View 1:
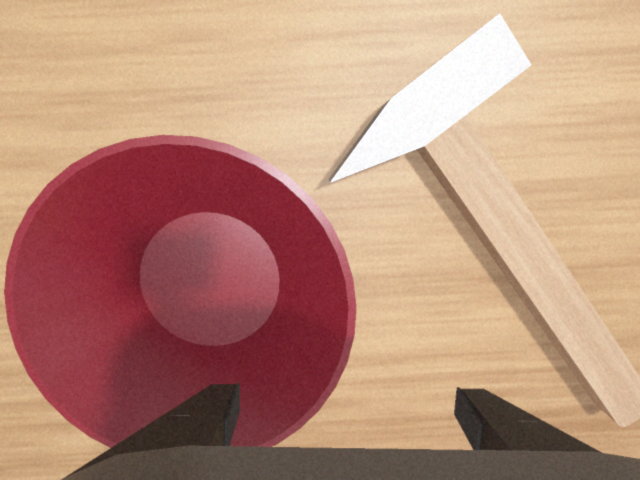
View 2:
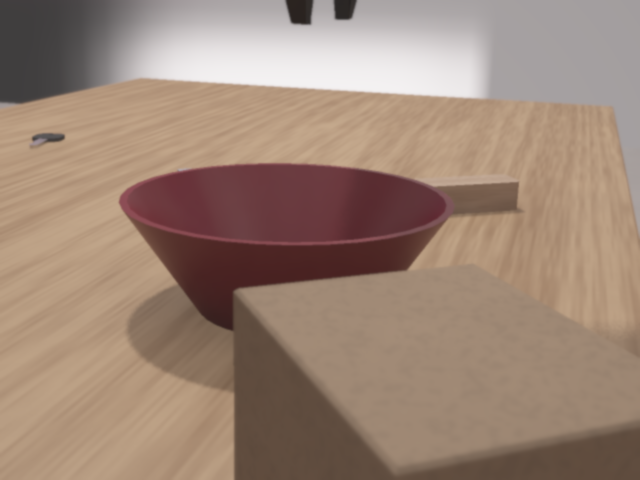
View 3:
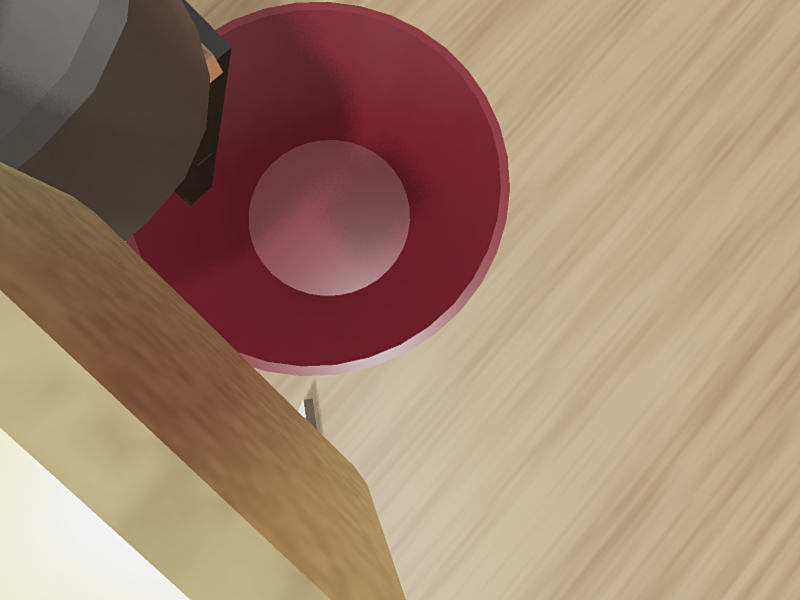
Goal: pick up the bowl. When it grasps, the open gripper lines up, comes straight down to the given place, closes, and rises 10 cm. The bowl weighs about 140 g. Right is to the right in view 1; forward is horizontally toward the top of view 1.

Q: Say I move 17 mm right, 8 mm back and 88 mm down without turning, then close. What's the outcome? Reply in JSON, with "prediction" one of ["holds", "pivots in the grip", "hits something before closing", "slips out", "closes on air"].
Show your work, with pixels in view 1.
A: Open fingertips: [310, 302] and [426, 305]
Their height above the table: 37 mm
Way in: clear.
The fingers overlap it by 15 mm from their tips.
Width at the pads: 13 mm
Once gripped, the pads press on it about 20° from head-on.
Weight: about 140 g
Center of mass: [200, 292], 68 mm horizontally from the middle of where it's gripped
That's more twist than the pads can resist.
Answer: {"prediction": "pivots in the grip"}
